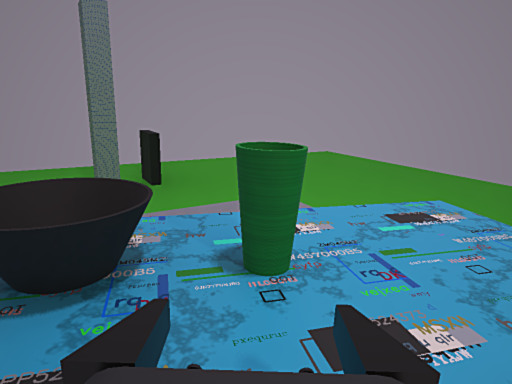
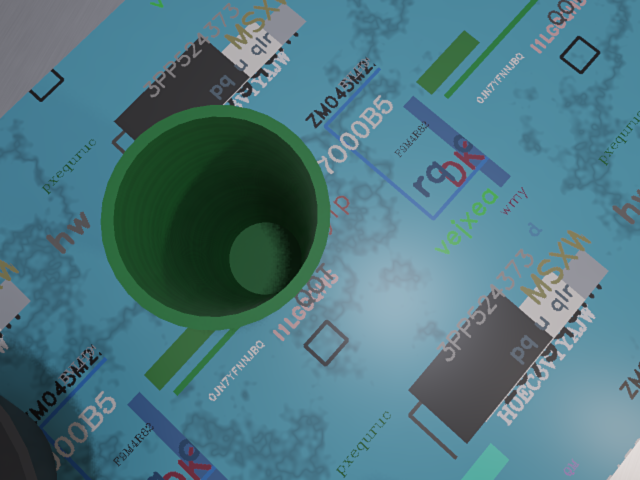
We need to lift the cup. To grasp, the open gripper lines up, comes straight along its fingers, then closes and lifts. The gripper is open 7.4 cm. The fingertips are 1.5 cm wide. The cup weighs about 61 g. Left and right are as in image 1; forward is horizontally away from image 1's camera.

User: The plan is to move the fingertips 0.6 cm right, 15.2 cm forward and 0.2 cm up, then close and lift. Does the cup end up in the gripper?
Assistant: Yes

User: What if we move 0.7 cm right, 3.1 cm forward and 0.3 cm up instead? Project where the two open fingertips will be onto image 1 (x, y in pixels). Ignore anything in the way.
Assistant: (196, 272) and (334, 277)

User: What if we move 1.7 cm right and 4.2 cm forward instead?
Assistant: (217, 269) and (347, 274)

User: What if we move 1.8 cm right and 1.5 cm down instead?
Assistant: (210, 343) and (370, 348)

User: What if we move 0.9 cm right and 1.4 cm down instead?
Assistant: (189, 340) and (349, 346)

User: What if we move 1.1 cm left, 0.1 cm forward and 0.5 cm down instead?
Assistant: (147, 319) and (309, 325)

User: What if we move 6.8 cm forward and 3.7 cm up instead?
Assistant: (195, 194) and (314, 197)

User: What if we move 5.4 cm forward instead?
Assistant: (192, 259) and (314, 263)

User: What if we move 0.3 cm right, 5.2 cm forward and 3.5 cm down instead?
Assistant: (197, 311) and (315, 315)
